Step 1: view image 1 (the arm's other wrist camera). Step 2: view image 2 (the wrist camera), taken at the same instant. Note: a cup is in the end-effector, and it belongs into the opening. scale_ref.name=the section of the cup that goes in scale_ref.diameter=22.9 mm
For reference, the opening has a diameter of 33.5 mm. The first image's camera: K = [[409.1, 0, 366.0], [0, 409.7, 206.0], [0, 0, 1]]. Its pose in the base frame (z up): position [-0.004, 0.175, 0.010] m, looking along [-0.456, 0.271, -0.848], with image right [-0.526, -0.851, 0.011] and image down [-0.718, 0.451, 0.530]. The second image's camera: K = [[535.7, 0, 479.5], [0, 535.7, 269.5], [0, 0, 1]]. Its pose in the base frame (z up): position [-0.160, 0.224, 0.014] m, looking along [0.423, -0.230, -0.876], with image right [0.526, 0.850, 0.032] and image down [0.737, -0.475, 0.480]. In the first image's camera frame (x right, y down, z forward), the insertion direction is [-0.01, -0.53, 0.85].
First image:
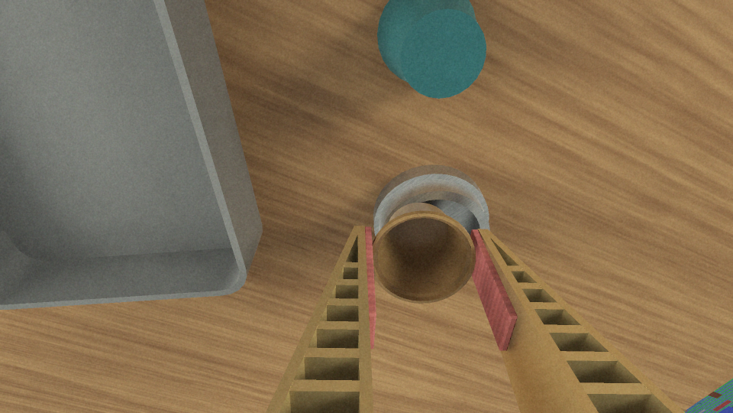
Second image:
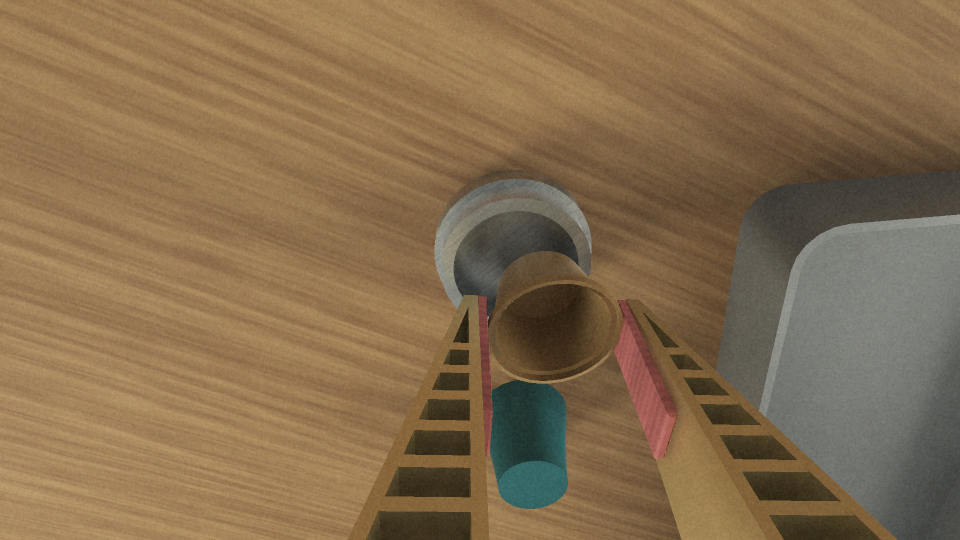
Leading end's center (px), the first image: (418, 231)
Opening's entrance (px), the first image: (434, 238)
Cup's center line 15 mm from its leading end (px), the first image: (421, 253)
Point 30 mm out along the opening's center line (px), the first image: (449, 297)
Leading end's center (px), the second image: (540, 286)
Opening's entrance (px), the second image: (516, 269)
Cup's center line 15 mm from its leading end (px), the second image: (551, 323)
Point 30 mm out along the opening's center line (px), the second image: (528, 334)
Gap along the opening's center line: 2 mm
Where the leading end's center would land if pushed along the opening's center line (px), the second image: (539, 283)
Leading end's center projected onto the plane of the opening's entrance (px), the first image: (418, 228)

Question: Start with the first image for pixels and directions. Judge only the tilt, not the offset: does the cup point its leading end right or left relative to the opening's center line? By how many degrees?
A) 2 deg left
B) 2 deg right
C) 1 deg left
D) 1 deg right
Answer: B

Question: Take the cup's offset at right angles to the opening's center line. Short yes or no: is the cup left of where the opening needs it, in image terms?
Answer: Yes

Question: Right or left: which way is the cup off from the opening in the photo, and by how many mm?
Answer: Left, 5 mm

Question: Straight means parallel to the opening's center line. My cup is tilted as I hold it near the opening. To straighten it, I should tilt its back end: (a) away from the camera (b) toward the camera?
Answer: a

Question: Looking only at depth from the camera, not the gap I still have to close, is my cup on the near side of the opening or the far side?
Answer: It's on the near side.

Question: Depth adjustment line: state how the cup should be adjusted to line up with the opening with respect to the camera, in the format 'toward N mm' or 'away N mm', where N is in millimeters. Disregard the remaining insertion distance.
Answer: away 6 mm
